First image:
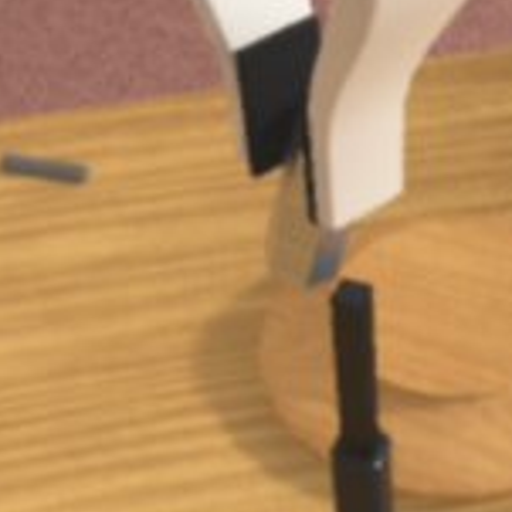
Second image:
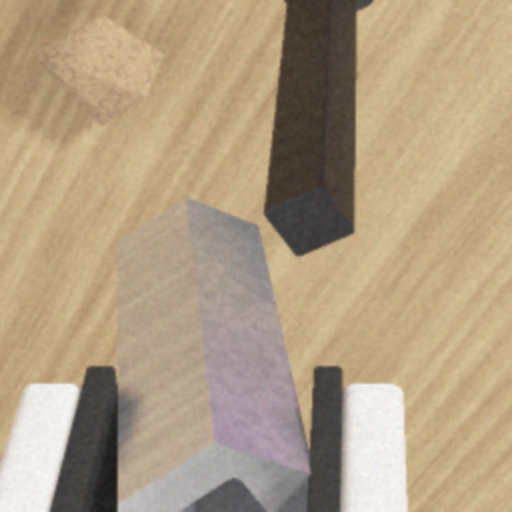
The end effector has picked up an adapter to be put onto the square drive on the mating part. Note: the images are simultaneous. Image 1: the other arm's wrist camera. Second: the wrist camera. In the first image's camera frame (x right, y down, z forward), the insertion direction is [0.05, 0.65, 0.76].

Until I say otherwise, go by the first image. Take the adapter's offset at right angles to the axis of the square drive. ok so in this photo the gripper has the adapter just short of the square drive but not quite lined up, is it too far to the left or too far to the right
too far to the left

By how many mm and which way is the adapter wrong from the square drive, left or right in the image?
9.1 mm left

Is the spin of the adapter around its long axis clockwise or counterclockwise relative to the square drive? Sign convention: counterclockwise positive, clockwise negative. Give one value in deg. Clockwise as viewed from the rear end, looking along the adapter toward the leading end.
0.4

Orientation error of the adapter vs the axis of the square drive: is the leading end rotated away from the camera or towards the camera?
Away

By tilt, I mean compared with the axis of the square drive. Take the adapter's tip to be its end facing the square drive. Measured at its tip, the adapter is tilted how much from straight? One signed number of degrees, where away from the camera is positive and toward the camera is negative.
+2.5°

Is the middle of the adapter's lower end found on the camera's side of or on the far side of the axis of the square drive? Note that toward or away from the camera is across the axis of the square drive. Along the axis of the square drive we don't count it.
Far side
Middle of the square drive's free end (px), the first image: (351, 291)
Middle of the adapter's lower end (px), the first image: (298, 262)
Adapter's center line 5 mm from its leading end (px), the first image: (304, 242)
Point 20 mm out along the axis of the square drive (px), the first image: (346, 205)
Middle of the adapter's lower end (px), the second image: (191, 266)
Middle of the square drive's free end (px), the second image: (309, 222)
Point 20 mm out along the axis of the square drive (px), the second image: (298, 399)
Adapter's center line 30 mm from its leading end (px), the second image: (216, 501)
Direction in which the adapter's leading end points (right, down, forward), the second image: [-0.20, -0.30, 0.93]
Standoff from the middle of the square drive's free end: 2.0 mm
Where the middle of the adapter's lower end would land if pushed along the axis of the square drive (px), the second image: (193, 251)
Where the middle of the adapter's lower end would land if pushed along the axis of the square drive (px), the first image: (299, 270)

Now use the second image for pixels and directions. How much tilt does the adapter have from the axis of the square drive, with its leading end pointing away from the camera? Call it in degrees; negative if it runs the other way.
13.2

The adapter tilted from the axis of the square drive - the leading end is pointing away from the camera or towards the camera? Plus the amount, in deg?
Away, 13.2°
